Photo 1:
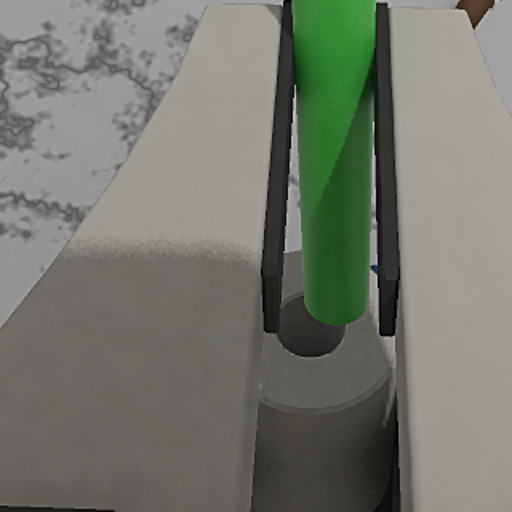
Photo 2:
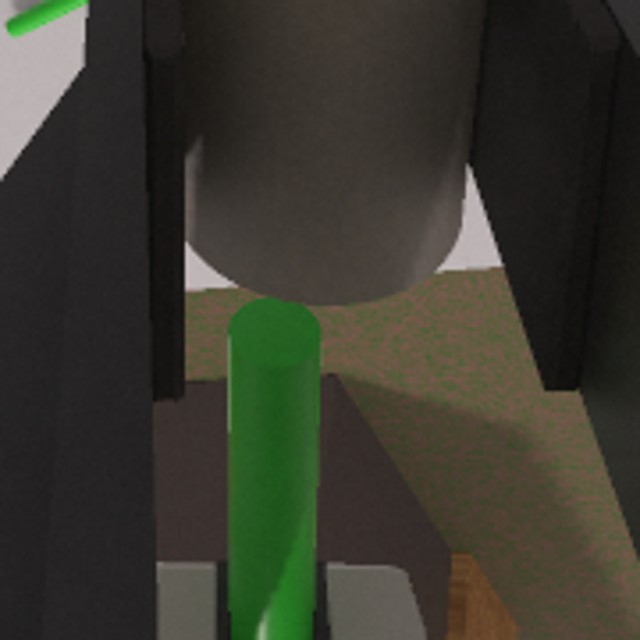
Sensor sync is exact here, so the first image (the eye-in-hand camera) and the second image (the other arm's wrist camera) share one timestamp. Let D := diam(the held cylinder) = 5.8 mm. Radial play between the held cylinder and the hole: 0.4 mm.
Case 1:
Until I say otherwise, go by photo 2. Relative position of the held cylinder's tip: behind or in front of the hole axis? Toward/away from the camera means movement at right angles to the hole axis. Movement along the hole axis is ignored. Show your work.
Photo 2: tip at (274, 331), hole at (316, 202)
Photo 1: tip at (336, 296), hole at (310, 323)
Let g be the gap along the axis, d the offset away from photo 2's camera, and s the offset to the right in photo 2
s ≈ -2.1 mm
In photo 2 it looks 7.9 mm out along the axis: 0.75 g - 0.66 d - 0.01 s = 7.9
In photo 1 it looks 2.3 mm out along the axis: 0.56 g + 0.83 d - 0.05 s = 2.3
Solving: g = 8.1 mm, d = -2.8 mm
Answer: In front

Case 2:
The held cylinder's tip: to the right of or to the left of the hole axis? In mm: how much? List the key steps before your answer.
Tip at (274, 331), hole at (316, 202)
Gap along the axis ≈ 8.1 mm
Pushed straight in, it lands at (278, 231)
Its miss has a component of 35.8 px to the left
Scale that way ≈ 16.67 px/mm
Offset = 35.8 / 16.67 = 2.1 mm
Answer: Left, 2.1 mm

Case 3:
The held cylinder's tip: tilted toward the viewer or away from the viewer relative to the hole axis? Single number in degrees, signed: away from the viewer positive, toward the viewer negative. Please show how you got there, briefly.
Tip at (274, 331)
20 mm back along its center line: (272, 552)
If it were straight, that would be at (265, 550)
The difference has a component of 2.1 px toward the viewer
At about 13.13 px/mm, that's 2.1 / 13.13 = 0.2 mm
Its back end leans asin(0.2 / 20) = 1° that way, so its tip points away from the viewer
Answer: +1

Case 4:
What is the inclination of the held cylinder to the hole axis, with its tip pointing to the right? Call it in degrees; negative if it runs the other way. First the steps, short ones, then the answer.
Tip at (274, 331)
20 mm back along its center line: (272, 552)
If it were straight, that would be at (265, 550)
The difference has a component of 6.5 px to the right
At about 14.91 px/mm, that's 6.5 / 14.91 = 0.4 mm
Its back end leans asin(0.4 / 20) = 1° that way, so its tip points to the left
Answer: -1
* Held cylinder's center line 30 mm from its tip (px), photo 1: (334, 44)
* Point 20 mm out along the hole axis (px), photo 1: (310, 182)
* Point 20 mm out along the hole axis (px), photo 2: (303, 434)
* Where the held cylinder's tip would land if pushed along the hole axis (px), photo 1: (335, 349)

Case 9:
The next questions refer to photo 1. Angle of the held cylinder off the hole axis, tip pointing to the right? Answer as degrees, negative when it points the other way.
+1

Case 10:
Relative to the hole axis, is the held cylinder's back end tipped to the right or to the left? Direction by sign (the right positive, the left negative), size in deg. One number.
-1

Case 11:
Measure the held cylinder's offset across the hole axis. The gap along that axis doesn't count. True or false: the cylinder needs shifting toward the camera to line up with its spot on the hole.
False

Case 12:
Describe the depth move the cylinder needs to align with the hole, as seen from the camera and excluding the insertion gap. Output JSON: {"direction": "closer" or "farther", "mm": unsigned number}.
{"direction": "farther", "mm": 2.6}
